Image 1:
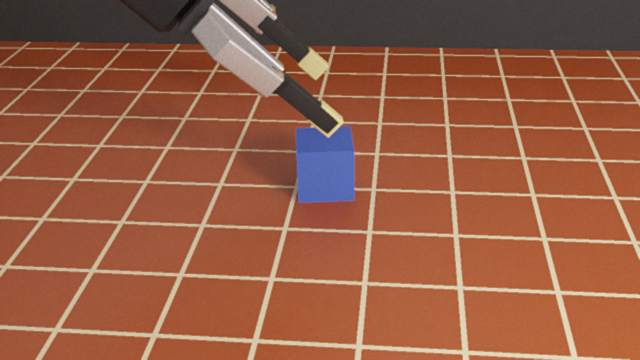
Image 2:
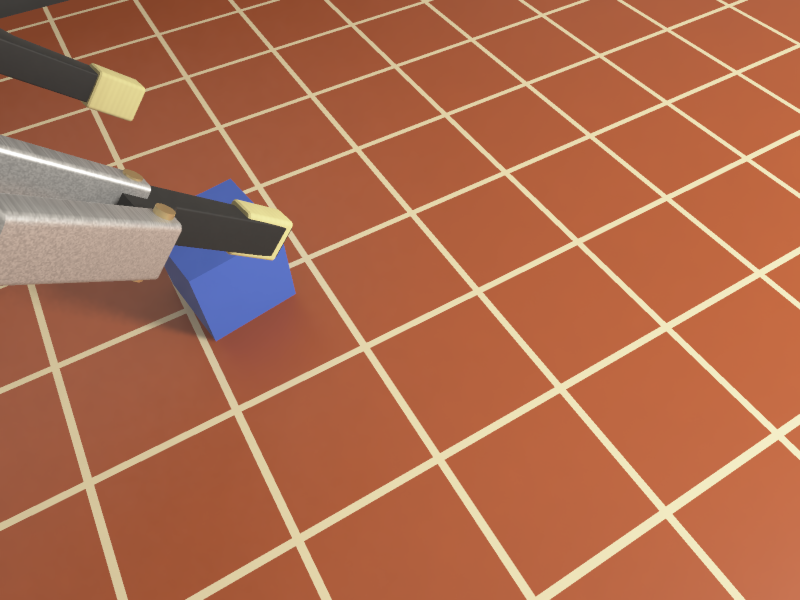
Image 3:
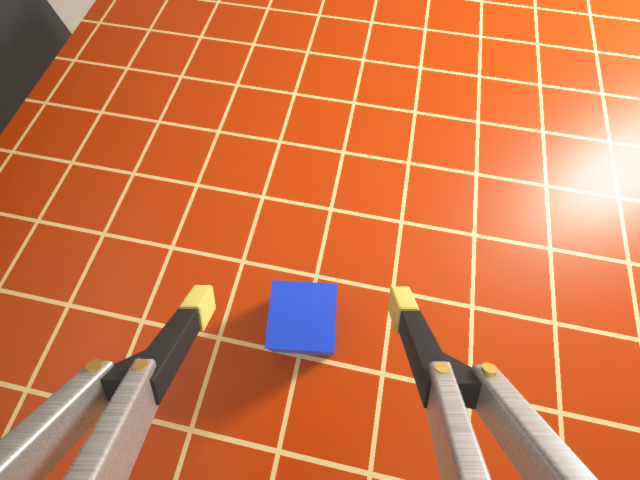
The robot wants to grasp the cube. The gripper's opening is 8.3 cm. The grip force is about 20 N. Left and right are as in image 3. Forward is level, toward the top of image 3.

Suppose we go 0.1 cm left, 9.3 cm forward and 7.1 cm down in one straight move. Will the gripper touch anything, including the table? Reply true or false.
true
